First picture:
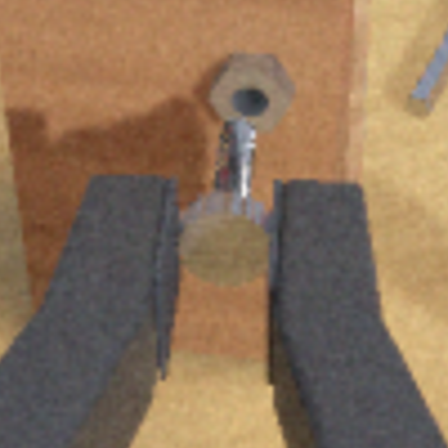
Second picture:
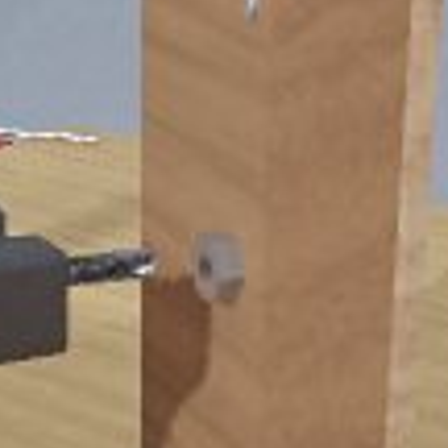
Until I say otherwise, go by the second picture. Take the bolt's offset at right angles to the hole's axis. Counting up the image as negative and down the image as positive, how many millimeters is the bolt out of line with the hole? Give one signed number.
-2.1 mm

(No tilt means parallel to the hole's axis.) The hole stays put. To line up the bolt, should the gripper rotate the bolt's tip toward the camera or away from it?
Rotate the tip 6° toward the camera.

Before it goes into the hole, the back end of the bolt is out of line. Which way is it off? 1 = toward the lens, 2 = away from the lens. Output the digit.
1
